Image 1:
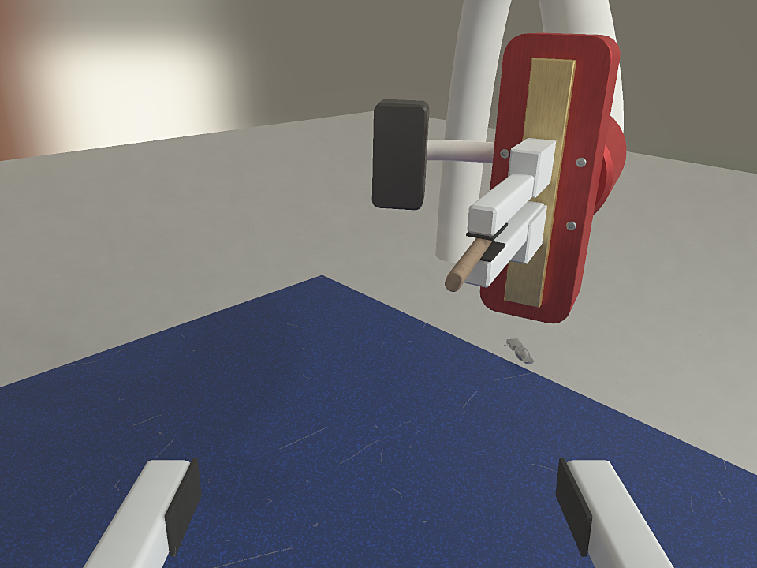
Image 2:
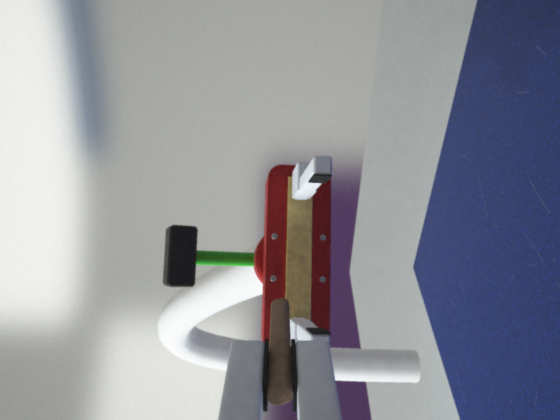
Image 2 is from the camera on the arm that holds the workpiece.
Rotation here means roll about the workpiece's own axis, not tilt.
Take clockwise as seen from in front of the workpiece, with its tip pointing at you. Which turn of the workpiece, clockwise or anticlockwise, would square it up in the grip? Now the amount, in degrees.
16° anticlockwise
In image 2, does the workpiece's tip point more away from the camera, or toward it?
Away
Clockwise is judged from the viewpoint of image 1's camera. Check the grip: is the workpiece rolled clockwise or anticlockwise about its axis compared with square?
Clockwise
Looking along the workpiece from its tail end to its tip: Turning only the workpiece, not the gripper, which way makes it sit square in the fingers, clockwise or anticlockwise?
Clockwise
